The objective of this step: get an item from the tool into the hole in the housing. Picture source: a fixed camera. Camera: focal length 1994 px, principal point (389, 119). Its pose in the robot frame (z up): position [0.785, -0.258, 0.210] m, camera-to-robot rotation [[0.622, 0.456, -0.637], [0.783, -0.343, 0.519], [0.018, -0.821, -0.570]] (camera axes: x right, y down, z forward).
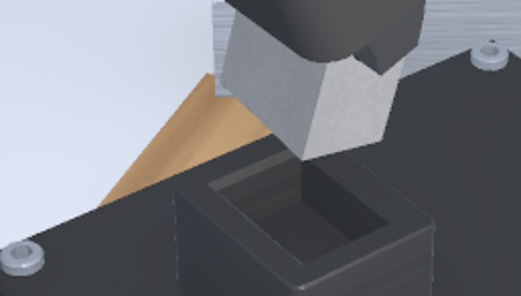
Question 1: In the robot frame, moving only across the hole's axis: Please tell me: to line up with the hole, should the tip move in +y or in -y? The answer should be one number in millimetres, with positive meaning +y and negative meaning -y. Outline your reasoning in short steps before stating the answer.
Move right ≈ 0.3 mm, along [0.59, 0.81, 0.00]
Move away from the camera ≈ -7.2 mm, along [-0.81, 0.59, 0.00]
y: 0.3 × 0.81 + -7.2 × 0.59 = -4.0 mm
Answer: -4.0
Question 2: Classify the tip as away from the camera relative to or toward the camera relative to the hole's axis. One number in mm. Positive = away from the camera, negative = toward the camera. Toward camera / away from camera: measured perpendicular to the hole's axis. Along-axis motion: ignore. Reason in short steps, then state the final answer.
Tip at (299, 114), hole at (302, 201)
Gap along the axis ≈ 9.9 mm
Pushed straight in, it lands at (299, 170)
Its miss has a component of 30.4 px away from the camera
Scale that way ≈ 4.2 px/mm
Offset = 30.4 / 4.2 = 7.2 mm
Answer: 7.2
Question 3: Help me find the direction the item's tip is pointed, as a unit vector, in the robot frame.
[-0.11, -0.19, -0.98]
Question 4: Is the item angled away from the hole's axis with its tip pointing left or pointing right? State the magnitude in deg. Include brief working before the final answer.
Tip at (299, 114)
10 mm back along its center line: (314, 55)
If it were straight, that would be at (298, 54)
The difference has a component of 15.8 px right
At about 7.24 px/mm, that's 15.8 / 7.24 = 2.2 mm
Its top leans asin(2.2 / 10) = 13° that way, so its tip points left
Answer: 13° left
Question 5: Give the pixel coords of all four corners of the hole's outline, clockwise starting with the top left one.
(216, 185), (301, 148), (390, 217), (303, 258)
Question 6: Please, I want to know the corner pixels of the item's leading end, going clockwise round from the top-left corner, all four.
(223, 86), (296, 70), (375, 142), (301, 161)
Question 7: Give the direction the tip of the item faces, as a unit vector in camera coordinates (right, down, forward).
[-0.24, 0.82, 0.53]
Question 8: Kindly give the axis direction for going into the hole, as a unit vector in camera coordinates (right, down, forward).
[-0.02, 0.82, 0.57]
